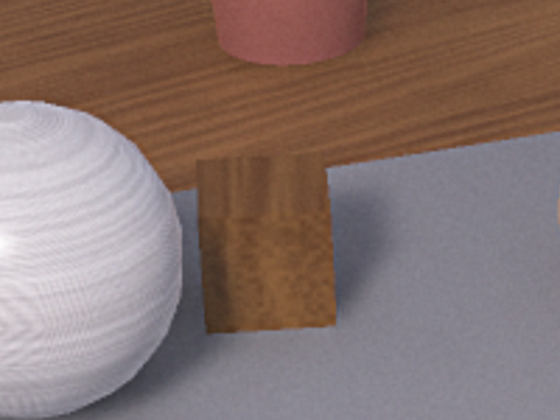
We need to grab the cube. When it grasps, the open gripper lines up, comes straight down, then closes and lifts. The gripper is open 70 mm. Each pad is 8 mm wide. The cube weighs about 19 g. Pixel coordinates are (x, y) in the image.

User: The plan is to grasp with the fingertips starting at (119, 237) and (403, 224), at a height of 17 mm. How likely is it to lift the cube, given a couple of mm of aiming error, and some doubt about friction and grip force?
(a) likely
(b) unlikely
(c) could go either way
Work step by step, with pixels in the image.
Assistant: Way in: clear.
The fingers overlap it by 15 mm from their tips.
Width at the pads: 31 mm
Once gripped, the pads press on it head-on.
Weight: about 19 g
Center of mass: (265, 242), 4 mm horizontally from the middle of where it's gripped
The pads can hold that.
Answer: a
